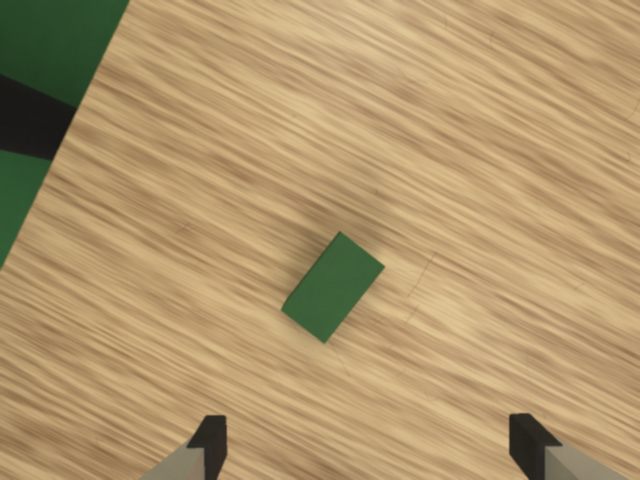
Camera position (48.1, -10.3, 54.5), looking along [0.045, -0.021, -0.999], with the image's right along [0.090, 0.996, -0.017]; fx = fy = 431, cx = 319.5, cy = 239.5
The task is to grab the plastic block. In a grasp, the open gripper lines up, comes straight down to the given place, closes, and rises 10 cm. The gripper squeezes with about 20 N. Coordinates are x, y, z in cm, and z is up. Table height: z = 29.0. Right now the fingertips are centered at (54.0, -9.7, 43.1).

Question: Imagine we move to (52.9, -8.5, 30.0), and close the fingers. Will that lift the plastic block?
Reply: No

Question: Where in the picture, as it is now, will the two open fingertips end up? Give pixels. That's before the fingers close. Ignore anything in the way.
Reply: (299, 300) and (432, 298)

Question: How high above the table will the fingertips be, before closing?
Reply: 1.0 cm

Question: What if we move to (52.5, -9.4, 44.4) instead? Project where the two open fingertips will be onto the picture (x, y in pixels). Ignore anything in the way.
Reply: (223, 402) and (543, 400)

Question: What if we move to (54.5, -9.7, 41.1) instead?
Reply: (243, 420) and (482, 419)

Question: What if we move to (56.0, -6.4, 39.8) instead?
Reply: (349, 437) and (570, 436)

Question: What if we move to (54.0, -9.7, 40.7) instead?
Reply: (244, 398) and (477, 397)

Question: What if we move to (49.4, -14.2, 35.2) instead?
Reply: (161, 257) and (328, 255)

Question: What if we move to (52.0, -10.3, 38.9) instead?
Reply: (232, 327) and (440, 325)

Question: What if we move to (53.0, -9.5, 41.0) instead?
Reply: (247, 371) and (485, 369)

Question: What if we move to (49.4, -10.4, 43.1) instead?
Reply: (184, 269) and (469, 266)
